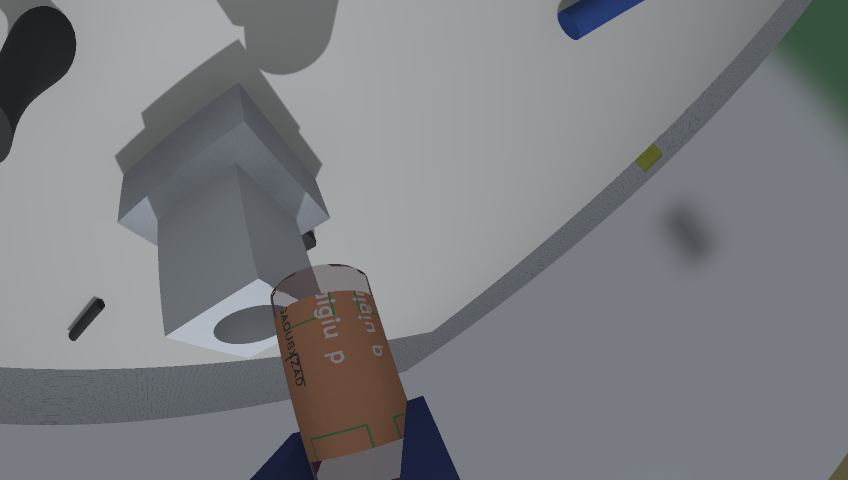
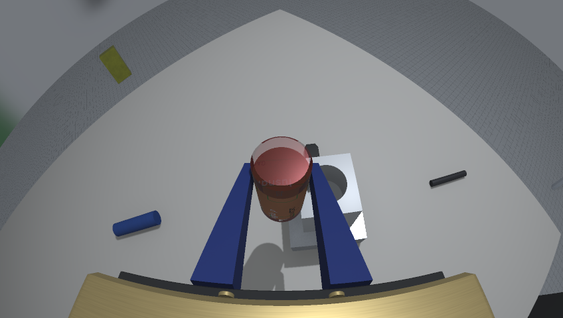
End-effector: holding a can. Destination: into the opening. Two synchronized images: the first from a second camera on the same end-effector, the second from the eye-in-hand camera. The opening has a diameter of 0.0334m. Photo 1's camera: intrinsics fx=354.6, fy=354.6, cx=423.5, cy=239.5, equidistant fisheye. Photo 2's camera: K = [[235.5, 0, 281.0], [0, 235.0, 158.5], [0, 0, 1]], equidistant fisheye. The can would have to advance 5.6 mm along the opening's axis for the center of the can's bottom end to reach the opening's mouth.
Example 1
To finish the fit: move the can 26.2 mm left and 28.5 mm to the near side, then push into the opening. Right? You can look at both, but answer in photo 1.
Not yet. That move goes the wrong way. Tilt the can's rear end 6 deg right and 3 deg to the near side, pivoting on its leading end. Shift the can 26.2 mm left and 28.5 mm to the far side. Then push it straight in.
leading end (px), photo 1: [318, 286]
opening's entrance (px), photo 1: [254, 326]
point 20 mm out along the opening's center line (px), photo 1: [268, 374]
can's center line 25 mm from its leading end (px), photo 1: [337, 360]
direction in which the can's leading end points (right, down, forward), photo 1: [-0.33, -0.83, 0.45]
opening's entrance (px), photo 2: [326, 183]
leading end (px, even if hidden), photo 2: [281, 202]
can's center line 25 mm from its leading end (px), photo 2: [281, 189]
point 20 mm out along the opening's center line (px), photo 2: [328, 172]
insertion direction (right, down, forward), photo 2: [0.12, 0.49, 0.87]
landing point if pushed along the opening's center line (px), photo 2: [282, 204]
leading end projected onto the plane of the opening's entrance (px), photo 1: [313, 271]
